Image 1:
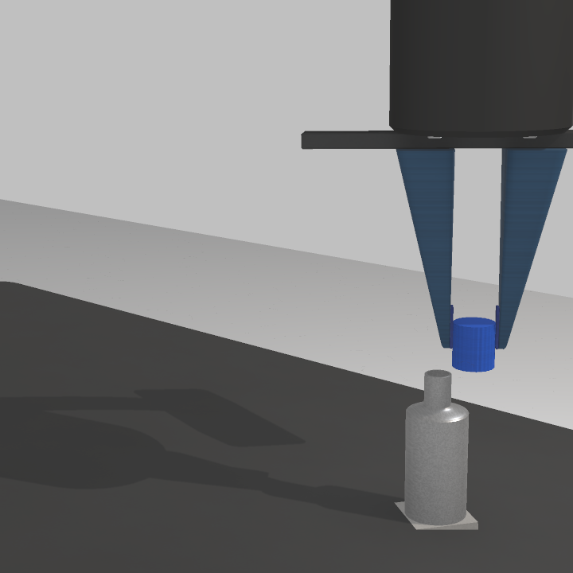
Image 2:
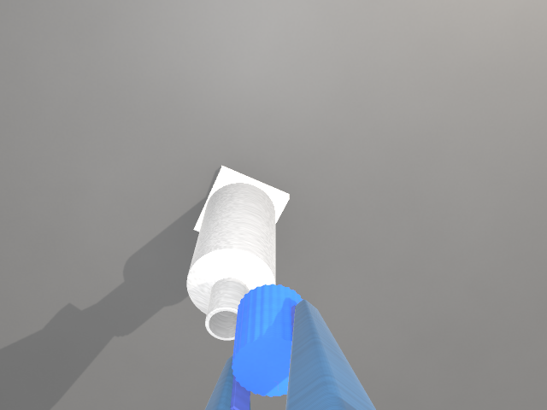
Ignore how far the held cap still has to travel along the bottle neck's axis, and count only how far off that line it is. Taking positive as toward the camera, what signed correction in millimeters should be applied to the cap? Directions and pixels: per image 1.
-2.3 mm
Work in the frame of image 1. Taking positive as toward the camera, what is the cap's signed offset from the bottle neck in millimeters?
+2.3 mm
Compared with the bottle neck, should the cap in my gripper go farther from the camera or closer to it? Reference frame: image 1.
It should go farther from the camera.
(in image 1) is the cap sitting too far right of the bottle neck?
yes
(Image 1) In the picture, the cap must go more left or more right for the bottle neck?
More left
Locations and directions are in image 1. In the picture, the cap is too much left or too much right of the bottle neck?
Too much right
